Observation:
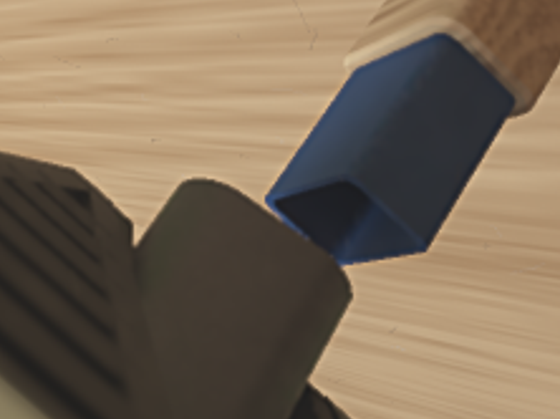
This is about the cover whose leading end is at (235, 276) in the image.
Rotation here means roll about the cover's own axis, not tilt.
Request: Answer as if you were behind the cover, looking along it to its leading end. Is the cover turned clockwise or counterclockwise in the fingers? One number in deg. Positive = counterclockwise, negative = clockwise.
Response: 16
